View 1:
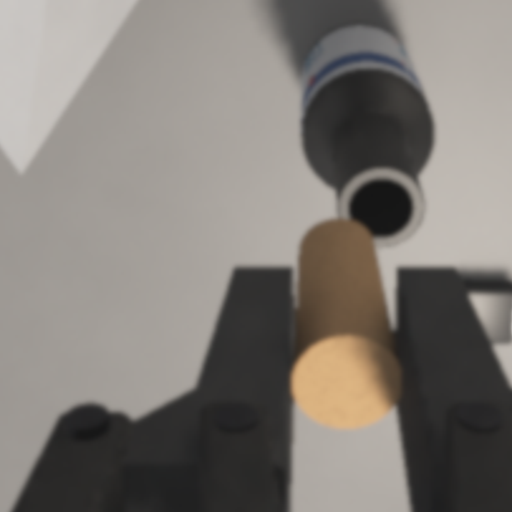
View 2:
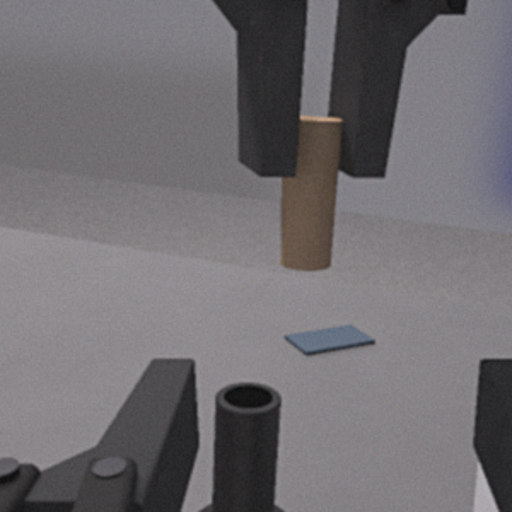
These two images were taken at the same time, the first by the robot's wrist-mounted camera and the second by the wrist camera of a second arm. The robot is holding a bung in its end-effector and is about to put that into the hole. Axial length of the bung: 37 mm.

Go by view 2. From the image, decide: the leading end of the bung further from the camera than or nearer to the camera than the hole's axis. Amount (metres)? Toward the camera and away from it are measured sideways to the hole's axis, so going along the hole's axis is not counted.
0.0059 m nearer

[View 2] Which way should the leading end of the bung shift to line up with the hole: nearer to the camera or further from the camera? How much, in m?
0.0059 m further
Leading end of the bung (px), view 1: x=337, y=253
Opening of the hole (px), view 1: x=381, y=208
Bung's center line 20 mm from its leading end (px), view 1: x=342, y=316
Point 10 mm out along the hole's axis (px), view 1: x=384, y=228
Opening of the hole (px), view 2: x=248, y=396
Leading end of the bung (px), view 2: x=305, y=264
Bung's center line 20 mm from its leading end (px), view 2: x=309, y=187
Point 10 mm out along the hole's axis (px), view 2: x=250, y=364
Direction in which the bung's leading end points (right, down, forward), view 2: [-0.05, 0.96, 0.28]
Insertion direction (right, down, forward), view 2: [-0.07, 0.95, 0.31]
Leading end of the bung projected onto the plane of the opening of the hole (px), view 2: x=295, y=409
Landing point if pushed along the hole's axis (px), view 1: x=331, y=165

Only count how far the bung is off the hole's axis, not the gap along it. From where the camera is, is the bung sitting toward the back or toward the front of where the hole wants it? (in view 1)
front

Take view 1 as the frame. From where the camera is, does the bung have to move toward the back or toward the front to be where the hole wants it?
back
